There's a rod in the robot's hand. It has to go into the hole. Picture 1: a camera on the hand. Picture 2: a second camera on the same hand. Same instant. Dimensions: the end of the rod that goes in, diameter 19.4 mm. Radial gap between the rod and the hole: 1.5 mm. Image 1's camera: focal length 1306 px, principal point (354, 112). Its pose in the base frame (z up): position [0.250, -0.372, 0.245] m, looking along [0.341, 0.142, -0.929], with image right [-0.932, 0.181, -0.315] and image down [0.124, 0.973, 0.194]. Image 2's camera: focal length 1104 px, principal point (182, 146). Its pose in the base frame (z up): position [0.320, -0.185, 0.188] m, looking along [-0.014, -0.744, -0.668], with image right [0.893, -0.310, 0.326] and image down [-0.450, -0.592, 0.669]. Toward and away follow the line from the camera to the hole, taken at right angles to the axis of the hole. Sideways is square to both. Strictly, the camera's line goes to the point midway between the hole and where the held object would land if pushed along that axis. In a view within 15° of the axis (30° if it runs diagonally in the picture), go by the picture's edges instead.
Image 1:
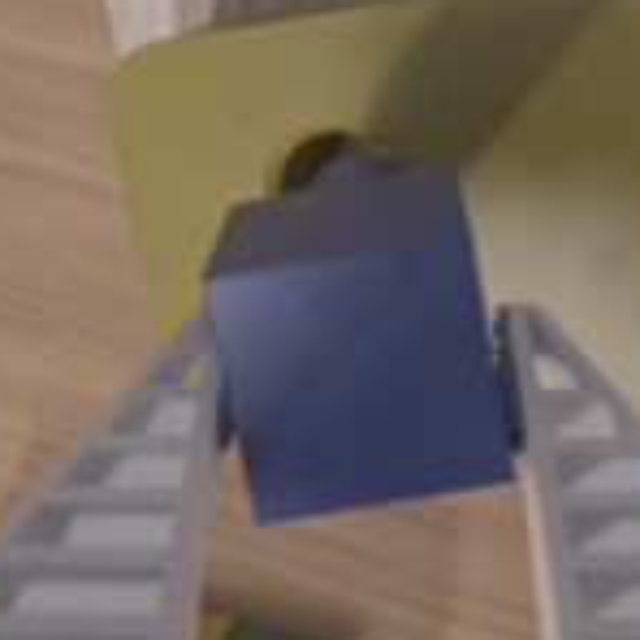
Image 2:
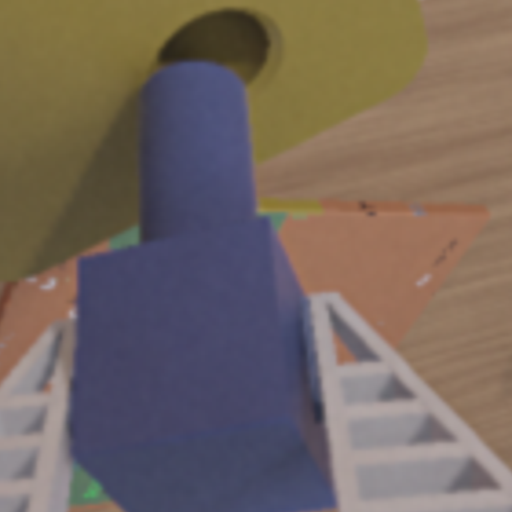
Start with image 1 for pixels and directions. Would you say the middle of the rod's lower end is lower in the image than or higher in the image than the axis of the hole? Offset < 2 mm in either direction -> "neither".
neither
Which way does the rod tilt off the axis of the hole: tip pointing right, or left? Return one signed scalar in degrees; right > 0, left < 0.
-18
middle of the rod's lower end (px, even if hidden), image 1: (364, 209)
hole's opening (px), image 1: (336, 198)
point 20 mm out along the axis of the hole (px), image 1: (293, 232)
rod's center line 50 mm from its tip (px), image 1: (362, 311)
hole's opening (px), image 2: (216, 66)
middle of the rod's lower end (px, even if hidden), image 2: (191, 92)
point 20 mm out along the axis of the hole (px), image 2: (257, 139)
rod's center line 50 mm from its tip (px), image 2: (204, 335)
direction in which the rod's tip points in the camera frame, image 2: [-0.03, -0.75, 0.66]
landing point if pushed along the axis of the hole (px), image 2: (183, 77)
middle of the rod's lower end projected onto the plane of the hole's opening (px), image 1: (372, 202)
